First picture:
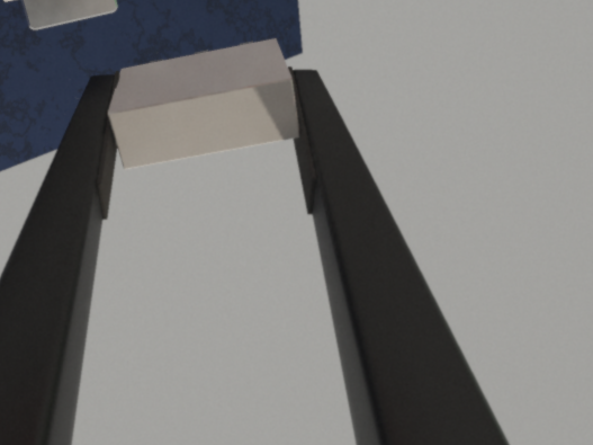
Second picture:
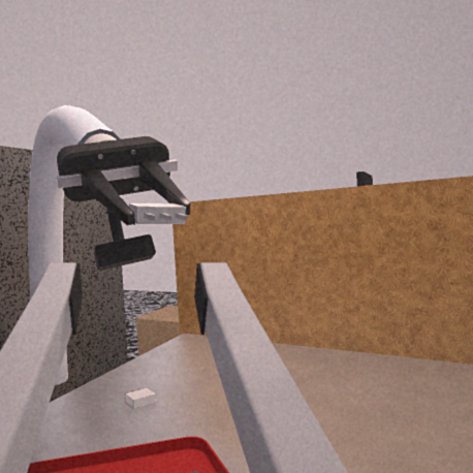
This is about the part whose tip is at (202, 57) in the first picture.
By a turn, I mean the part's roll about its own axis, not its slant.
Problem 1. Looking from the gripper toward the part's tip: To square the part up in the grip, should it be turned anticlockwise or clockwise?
clockwise
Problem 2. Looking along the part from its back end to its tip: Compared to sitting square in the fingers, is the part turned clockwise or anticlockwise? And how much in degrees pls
anticlockwise, 10 deg
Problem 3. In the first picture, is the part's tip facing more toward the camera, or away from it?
away
